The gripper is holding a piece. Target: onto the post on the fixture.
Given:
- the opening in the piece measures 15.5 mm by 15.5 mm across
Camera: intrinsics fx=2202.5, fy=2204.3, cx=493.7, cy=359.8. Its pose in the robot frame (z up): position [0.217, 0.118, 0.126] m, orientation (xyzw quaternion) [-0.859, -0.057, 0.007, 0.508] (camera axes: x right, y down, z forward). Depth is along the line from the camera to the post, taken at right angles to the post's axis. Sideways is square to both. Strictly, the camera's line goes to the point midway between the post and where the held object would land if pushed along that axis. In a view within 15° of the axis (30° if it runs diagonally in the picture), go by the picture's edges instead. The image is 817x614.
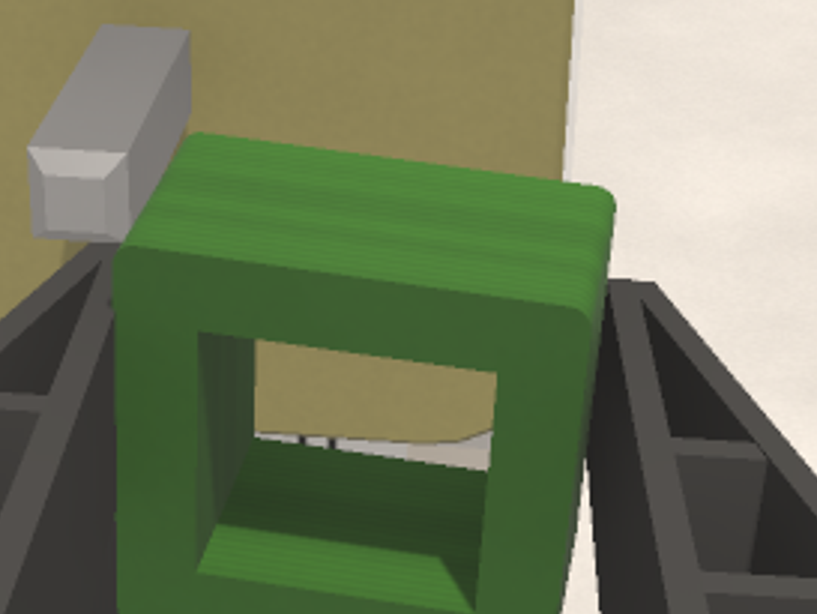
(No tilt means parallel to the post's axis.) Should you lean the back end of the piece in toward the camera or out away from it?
toward
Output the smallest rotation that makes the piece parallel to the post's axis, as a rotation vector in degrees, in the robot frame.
[-3, 0, 5]
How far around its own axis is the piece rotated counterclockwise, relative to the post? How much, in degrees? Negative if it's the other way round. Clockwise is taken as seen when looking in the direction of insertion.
-2
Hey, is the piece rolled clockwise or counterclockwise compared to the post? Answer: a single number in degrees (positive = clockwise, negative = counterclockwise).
2
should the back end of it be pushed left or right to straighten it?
right
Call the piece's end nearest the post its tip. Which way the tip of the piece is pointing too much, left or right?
It points too much to the right.
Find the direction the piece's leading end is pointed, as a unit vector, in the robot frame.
[0.03, 1.00, 0.05]
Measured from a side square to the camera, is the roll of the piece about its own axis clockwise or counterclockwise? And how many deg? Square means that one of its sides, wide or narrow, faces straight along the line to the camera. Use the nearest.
14° counterclockwise
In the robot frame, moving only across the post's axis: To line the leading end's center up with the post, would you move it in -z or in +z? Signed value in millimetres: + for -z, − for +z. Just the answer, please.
-1.2
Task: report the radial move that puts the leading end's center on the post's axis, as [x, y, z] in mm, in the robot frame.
[-21.3, -1.0, 1.2]
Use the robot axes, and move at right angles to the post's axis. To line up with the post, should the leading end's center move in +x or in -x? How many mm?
21.3 mm -x
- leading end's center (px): (387, 345)
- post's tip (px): (74, 204)
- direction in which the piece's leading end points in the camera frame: [0.14, -0.51, 0.85]
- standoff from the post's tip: 13.5 mm
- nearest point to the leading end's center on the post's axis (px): (22, 301)
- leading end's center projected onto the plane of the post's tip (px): (408, 244)
